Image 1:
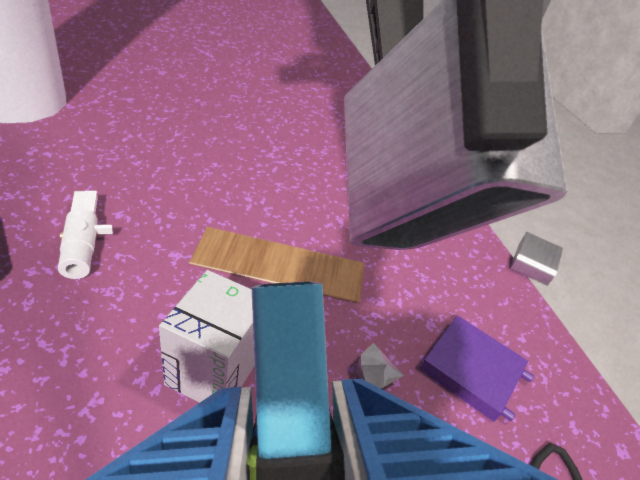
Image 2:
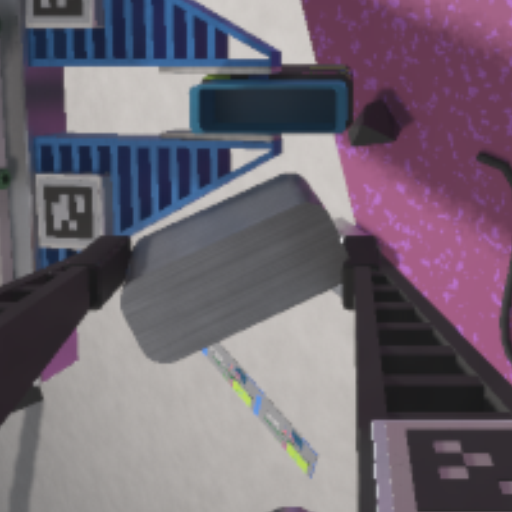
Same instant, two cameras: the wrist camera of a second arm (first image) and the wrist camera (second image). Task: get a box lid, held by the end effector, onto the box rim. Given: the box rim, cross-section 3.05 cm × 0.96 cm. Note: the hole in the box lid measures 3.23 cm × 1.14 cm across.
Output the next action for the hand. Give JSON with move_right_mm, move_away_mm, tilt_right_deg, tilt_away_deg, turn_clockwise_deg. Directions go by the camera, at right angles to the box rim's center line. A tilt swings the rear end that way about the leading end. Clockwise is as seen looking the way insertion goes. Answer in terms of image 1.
{"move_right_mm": -24.9, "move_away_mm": 3.0, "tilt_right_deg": -1, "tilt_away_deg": -10, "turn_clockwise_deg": 23}
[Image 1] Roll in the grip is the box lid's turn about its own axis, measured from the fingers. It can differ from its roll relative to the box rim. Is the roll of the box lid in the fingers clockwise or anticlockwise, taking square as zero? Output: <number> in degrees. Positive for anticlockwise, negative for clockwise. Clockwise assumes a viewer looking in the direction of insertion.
+23
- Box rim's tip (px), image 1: (286,283)
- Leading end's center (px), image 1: (441,223)
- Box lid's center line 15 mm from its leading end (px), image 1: (433,133)
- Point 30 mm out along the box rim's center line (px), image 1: (278,103)
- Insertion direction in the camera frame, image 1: [0.05, 1.00, -0.07]
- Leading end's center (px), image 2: (229,239)
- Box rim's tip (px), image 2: (267,109)
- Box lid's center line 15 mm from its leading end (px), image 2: (233,261)
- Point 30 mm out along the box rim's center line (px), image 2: (250,122)
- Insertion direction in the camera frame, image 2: [0.00, -0.16, 0.99]
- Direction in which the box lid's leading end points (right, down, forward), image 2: [-0.17, -0.20, 0.96]
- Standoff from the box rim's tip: 8.0 mm
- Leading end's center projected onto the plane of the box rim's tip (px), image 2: (235,231)
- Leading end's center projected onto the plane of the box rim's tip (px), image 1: (445,276)
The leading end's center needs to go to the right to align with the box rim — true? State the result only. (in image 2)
Yes
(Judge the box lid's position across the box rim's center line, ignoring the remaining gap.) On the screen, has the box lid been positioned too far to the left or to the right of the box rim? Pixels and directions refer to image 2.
It has been positioned too far to the left.
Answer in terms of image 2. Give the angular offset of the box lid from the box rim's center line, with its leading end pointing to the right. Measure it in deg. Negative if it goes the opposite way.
-10
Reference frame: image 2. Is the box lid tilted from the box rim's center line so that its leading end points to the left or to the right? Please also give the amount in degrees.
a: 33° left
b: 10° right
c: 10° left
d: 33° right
c
